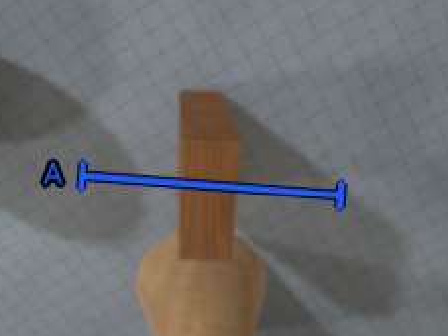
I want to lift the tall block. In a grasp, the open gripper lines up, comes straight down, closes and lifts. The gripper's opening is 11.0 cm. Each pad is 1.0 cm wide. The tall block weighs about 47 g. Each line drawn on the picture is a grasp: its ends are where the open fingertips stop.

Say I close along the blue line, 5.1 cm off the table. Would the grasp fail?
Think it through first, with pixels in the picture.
Open fingertips: (82, 175) and (340, 195)
Way in: clear.
The fingers overlap it by 2.6 cm from their tips.
Width at the pads: 2.2 cm
Once gripped, the pads press on it head-on.
Weight: about 47 g
Center of mass: (202, 166), 0.3 cm horizontally from the middle of where it's gripped
The pads can hold that.
Answer: No.
